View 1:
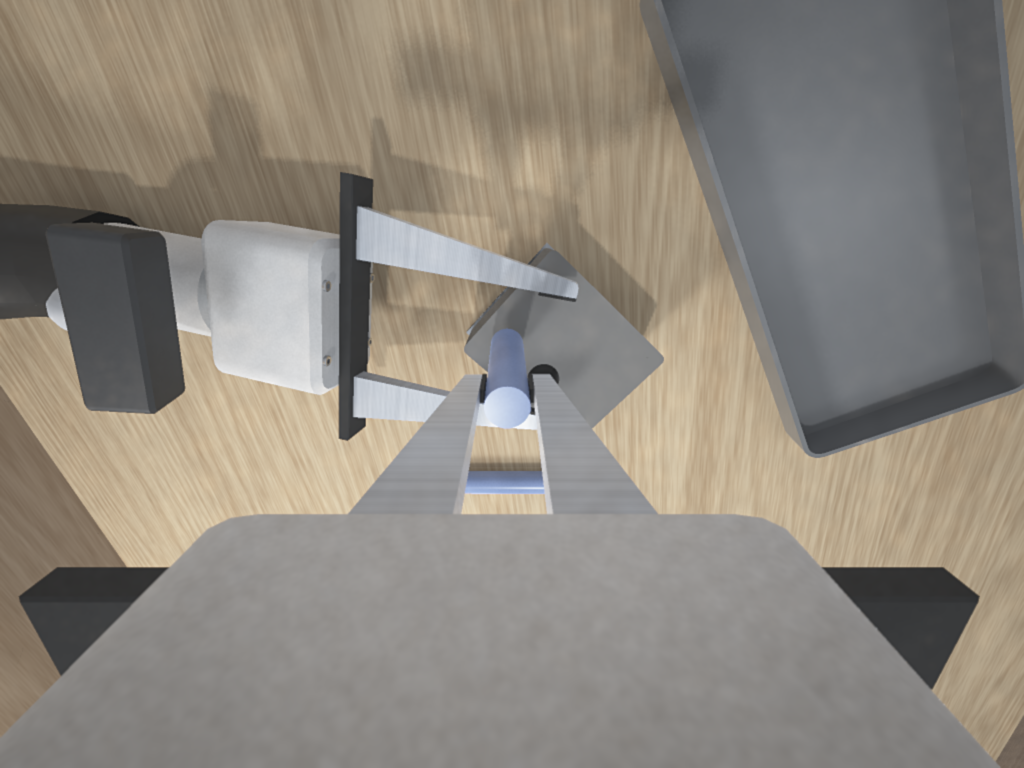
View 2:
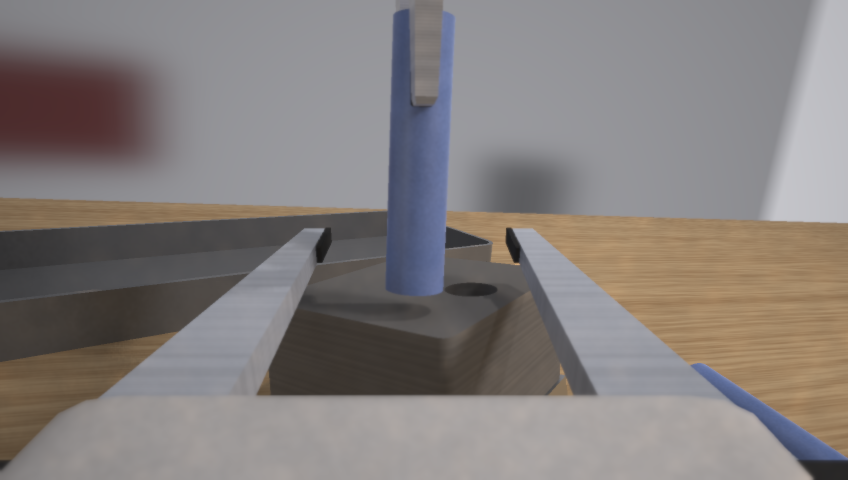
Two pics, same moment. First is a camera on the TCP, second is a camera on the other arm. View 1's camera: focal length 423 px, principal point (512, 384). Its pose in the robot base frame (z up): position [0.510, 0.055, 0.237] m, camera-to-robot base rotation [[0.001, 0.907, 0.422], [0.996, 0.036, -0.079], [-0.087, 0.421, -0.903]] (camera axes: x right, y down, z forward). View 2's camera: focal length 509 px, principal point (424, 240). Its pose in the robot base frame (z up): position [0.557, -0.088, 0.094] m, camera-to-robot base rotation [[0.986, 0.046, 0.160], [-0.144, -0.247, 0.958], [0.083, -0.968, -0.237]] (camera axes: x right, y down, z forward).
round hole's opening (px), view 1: (543, 379)
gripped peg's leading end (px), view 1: (507, 344)
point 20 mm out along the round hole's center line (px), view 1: (546, 393)
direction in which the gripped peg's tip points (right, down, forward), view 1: [-0.01, -0.39, 0.92]
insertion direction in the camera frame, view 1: [0.00, -0.33, 0.94]
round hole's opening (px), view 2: (470, 289)
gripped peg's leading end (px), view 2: (414, 288)
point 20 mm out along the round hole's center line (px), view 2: (470, 223)
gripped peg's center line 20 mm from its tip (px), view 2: (417, 211)
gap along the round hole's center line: 0.61 cm
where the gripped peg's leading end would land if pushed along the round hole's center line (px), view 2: (414, 311)
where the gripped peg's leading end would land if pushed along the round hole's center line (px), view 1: (507, 341)

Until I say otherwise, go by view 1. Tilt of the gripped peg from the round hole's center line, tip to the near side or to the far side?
near side

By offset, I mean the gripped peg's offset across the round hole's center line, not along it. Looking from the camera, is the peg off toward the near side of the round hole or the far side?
Near side

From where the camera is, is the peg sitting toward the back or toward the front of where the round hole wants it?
front

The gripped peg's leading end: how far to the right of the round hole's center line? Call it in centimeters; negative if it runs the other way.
-1.54

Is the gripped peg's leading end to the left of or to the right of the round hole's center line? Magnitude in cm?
1.54 cm left
